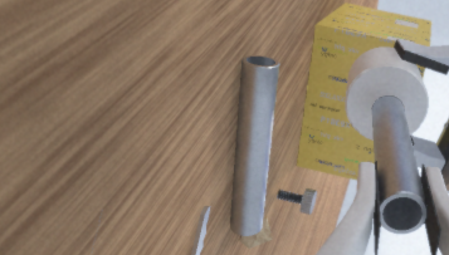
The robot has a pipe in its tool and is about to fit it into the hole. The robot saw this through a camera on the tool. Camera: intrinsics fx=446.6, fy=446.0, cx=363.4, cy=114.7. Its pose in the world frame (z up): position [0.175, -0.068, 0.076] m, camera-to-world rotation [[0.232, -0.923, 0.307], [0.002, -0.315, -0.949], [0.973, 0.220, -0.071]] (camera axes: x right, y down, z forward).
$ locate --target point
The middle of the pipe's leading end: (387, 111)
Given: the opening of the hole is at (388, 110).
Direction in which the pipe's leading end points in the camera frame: [0.00, -0.37, 0.93]

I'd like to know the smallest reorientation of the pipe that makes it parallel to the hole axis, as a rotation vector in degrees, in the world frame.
[0, 0, 0]

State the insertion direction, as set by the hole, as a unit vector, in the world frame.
[0.63, -0.76, -0.15]
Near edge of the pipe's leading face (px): (385, 96)
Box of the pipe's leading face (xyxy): [371, 95, 404, 125]
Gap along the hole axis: 8.1 mm

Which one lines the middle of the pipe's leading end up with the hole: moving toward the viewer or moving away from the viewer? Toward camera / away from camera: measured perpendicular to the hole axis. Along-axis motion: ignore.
Away
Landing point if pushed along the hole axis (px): (387, 105)
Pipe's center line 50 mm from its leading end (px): (393, 153)

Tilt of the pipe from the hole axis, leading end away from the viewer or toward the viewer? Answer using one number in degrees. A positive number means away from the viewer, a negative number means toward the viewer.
0
